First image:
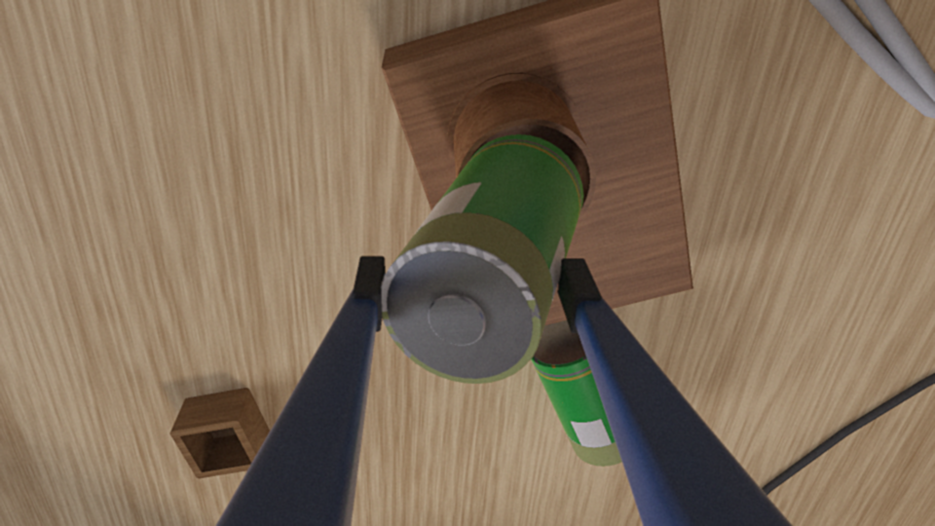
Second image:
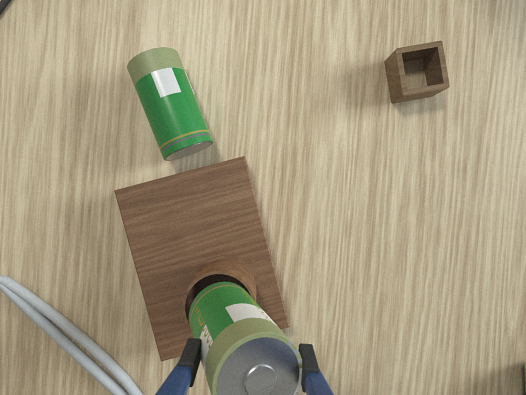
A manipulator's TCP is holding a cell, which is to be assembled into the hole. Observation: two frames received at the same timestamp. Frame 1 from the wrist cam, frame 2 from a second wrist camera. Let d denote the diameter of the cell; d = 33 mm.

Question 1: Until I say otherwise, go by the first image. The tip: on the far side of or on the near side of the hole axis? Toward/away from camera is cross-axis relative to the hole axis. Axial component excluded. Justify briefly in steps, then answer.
The first image: tip at (521, 192), hole at (526, 185)
The second image: tip at (221, 313), hole at (219, 307)
Let g be the gap along the axis, d the offset away from the first image's camera, and s the offset to the right in the first image
s ≈ -1.7 mm
In the first image it looks 1.6 mm out along the axis: 0.45 g + 0.89 d + 0.01 s = 1.6
In the second image it looks 2.3 mm out along the axis: 0.33 g - 0.79 d + 0.52 s = 2.3
Solving: g = 6.3 mm, d = -1.4 mm
Answer: Near side
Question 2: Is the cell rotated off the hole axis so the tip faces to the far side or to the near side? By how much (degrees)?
7° to the far side
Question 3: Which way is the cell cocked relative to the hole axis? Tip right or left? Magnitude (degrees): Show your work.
Tip at (521, 192)
50 mm back along its center line: (472, 288)
If it were straight, that would be at (548, 301)
The difference has a component of 70.5 px left
At about 4.81 px/mm, that's 70.5 / 4.81 = 14.7 mm
Its tail end leans asin(14.7 / 50) = 17° that way, so its tip points right
Answer: 17° right
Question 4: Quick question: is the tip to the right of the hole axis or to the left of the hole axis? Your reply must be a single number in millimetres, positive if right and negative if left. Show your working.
Tip at (521, 192), hole at (526, 185)
Gap along the axis ≈ 6.3 mm
Pushed straight in, it lands at (519, 182)
Its miss has a component of 6.2 px left
Scale that way ≈ 3.62 px/mm
Offset = 6.2 / 3.62 = 1.7 mm
Answer: -1.7
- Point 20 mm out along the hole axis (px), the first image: (535, 220)
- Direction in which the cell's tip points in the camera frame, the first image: [0.27, -0.49, 0.83]
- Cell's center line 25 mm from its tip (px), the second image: (233, 334)
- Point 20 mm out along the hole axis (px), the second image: (214, 322)
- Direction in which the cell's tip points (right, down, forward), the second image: [-0.33, -0.06, 0.94]
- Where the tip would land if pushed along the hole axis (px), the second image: (222, 309)
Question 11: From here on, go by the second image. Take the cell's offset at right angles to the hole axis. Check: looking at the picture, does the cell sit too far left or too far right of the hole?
Too far right
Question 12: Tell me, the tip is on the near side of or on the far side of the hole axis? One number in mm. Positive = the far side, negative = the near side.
0.3
